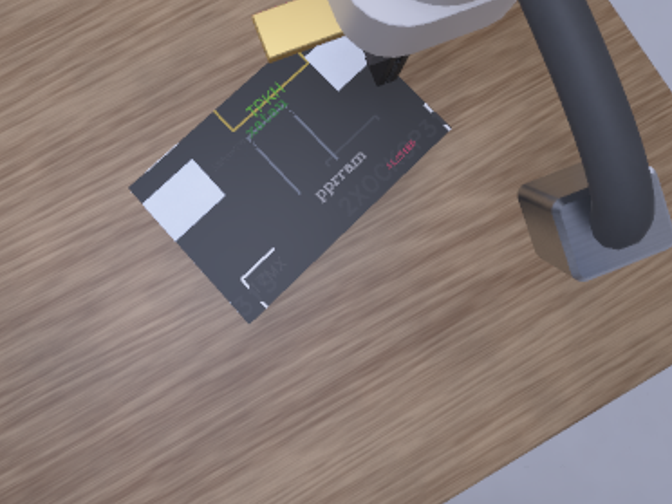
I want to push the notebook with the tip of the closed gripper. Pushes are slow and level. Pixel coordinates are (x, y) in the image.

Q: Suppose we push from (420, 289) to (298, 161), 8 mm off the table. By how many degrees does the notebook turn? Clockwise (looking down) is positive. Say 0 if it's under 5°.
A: 0
